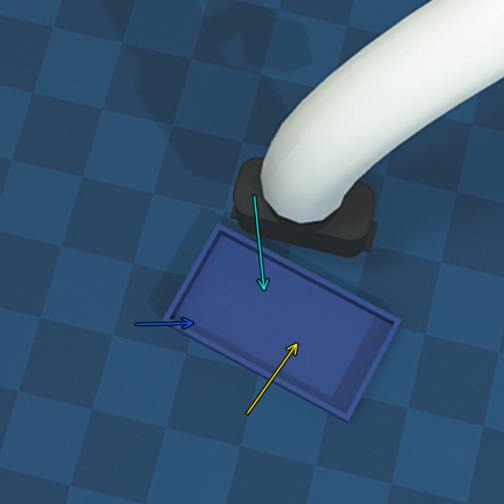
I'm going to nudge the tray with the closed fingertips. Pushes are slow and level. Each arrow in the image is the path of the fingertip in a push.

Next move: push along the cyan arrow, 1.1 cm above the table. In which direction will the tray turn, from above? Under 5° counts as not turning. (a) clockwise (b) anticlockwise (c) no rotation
b

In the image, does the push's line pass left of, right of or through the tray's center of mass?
Left of it

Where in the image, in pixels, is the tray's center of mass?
[282, 323]

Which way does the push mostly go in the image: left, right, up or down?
down

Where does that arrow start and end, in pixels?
From [254, 195] to [264, 289]
